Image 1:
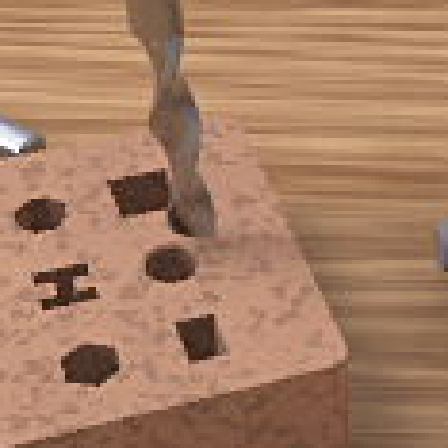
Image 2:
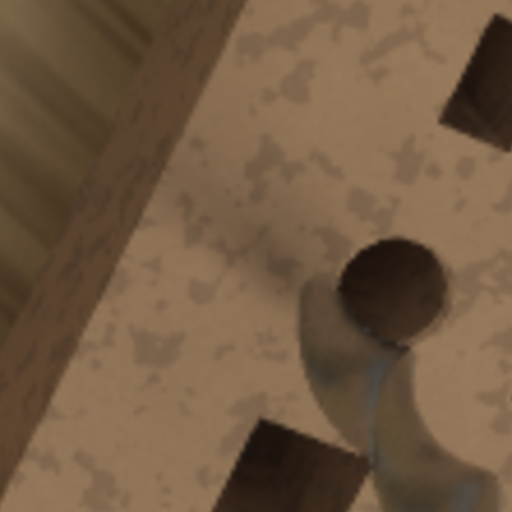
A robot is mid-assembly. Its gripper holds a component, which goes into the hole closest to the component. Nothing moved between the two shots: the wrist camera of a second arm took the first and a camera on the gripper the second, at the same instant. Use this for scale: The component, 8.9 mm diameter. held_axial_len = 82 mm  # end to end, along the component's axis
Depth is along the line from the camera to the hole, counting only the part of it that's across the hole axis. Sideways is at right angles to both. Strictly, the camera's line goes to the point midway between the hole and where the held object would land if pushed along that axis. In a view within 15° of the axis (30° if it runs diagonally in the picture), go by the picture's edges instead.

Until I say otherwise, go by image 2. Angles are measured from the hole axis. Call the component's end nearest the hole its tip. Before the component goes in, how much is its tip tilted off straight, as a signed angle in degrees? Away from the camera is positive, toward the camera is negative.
-3°
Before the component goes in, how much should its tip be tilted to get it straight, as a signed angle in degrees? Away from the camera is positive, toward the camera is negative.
+3°
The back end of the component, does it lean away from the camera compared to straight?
Yes
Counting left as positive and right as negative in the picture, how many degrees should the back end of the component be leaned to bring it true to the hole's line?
3°
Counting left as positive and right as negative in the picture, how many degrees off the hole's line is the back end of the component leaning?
-3°
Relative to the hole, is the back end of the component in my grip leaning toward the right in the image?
Yes
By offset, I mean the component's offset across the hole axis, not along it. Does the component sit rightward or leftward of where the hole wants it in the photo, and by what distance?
Leftward, 5.8 mm
